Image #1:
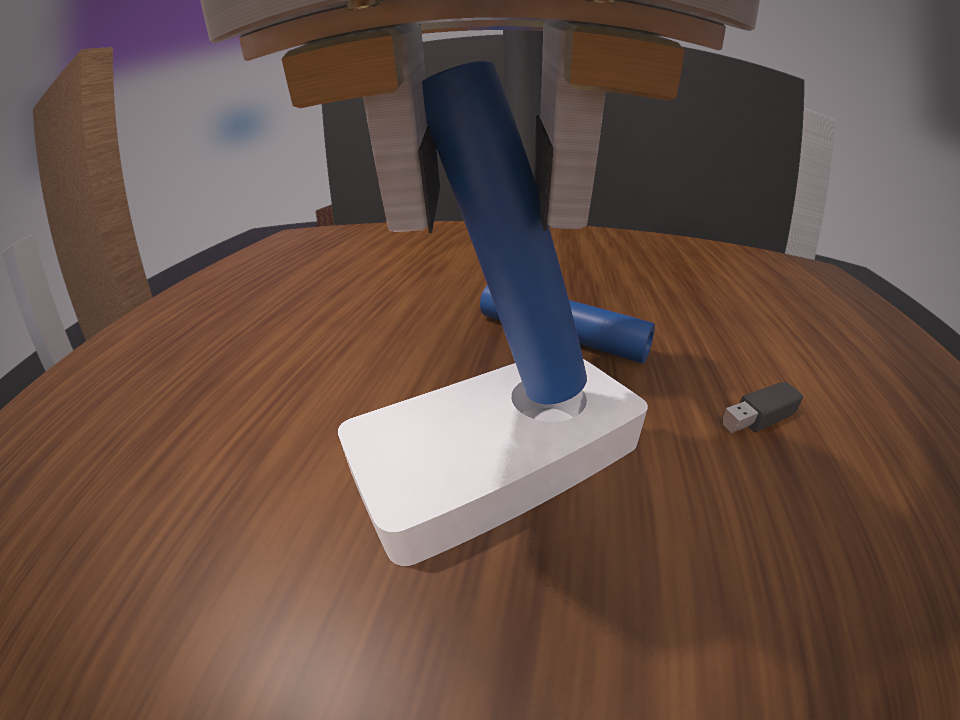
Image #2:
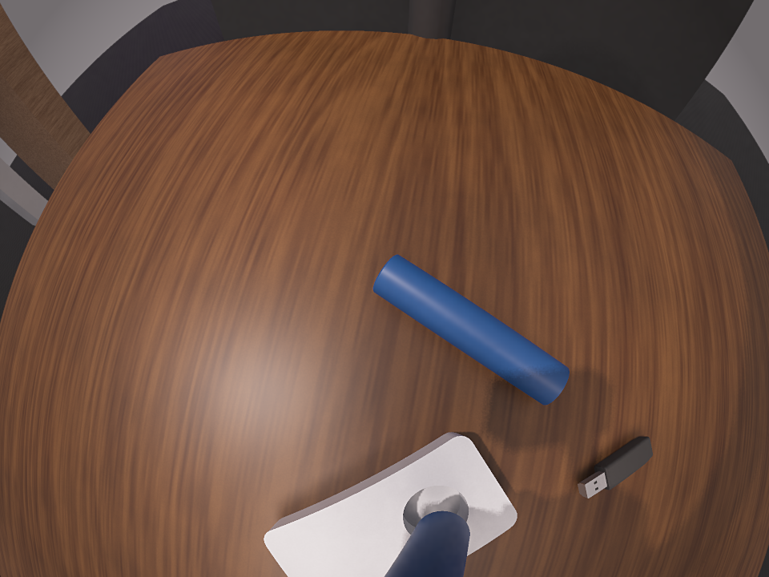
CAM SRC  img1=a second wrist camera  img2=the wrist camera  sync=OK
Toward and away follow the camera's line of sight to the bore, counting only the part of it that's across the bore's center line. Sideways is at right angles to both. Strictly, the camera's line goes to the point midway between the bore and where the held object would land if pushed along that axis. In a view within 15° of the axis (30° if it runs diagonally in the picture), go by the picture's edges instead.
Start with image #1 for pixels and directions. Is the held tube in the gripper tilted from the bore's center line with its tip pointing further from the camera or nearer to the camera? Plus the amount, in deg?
4 degrees further
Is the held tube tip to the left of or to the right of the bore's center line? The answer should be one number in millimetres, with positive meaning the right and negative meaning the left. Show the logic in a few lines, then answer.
Tip at (555, 382), bore at (549, 397)
Gap along the axis ≈ 8.9 mm
Pushed straight in, it lands at (553, 406)
Its miss has a component of 5.2 px to the right
Scale that way ≈ 3.12 px/mm
Offset = 5.2 / 3.12 = 1.7 mm
Answer: 1.7
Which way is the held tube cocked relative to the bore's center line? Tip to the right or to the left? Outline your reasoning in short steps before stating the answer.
Tip at (555, 382)
50 mm back along its center line: (506, 223)
If it were straight, that would be at (567, 214)
The difference has a component of 59.6 px to the left
At about 4.08 px/mm, that's 59.6 / 4.08 = 14.6 mm
Its tail end leans asin(14.6 / 50) = 17° that way, so its tip points to the right
Answer: Right
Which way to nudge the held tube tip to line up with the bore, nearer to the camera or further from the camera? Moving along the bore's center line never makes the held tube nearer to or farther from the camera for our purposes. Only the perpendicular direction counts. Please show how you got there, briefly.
Image #1: tip at (555, 382), bore at (549, 397)
Image #2: tip at (442, 534), bore at (436, 515)
Let g be the gap along the axis, d the offset away from image #1's camera, and s the offset to the right in image #1
s ≈ 1.7 mm
In image #1 it looks 4.5 mm out along the axis: 0.8 g + 0.6 d = 4.5
In image #2 it looks 7.7 mm out along the axis: 0.38 g - 0.76 d + 0.52 s = 7.7
Solving: g = 9.0 mm, d = -4.5 mm
Answer: Further
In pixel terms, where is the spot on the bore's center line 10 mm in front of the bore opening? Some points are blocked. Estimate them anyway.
(551, 371)
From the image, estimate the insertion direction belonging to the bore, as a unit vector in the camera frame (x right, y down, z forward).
[0.03, 0.85, 0.52]
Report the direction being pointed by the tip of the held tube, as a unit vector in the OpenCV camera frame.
[0.33, 0.80, 0.50]
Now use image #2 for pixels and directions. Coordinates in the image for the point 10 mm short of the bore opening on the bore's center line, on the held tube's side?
(440, 524)
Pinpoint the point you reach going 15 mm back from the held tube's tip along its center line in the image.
(435, 553)
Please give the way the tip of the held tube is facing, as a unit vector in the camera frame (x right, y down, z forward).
[0.30, 0.32, 0.90]
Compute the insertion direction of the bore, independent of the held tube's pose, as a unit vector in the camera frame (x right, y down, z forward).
[0.00, 0.35, 0.94]
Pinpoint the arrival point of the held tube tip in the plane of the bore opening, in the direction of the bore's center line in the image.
(438, 525)
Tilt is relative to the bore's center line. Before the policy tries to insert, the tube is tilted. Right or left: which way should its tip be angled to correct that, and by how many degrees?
Left, 16 degrees
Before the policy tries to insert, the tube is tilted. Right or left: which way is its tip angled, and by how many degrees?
Right, 16 degrees
